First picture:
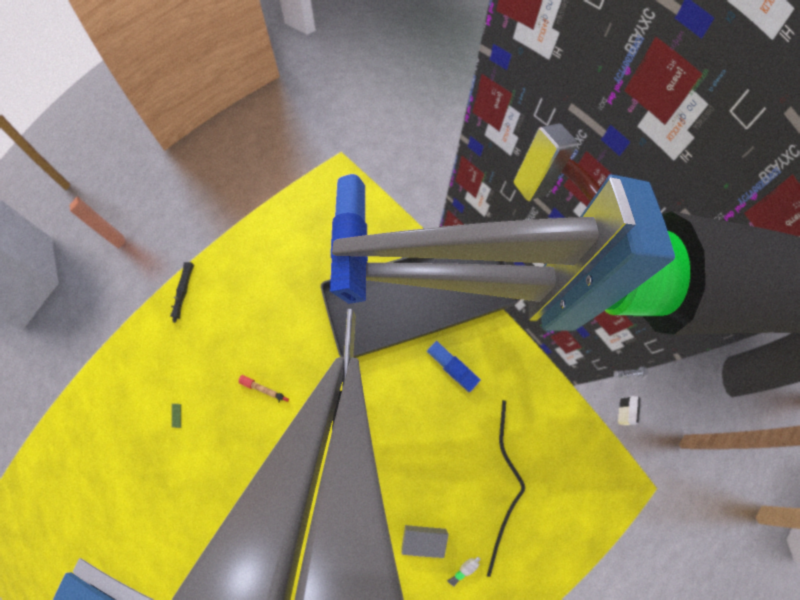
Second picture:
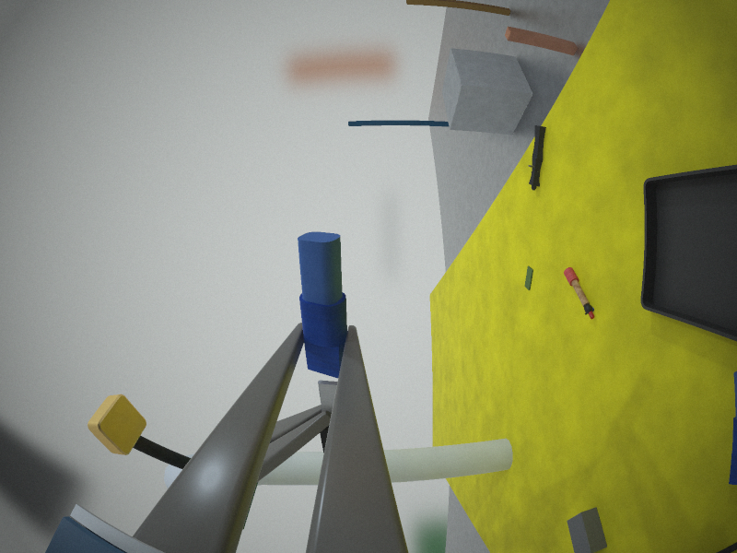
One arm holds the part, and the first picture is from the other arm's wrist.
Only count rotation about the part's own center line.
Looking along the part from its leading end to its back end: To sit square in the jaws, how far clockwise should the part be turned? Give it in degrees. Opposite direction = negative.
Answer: 18

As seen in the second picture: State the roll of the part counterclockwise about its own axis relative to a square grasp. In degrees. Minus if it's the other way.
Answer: -18

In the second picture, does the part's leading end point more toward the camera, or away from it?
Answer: Away
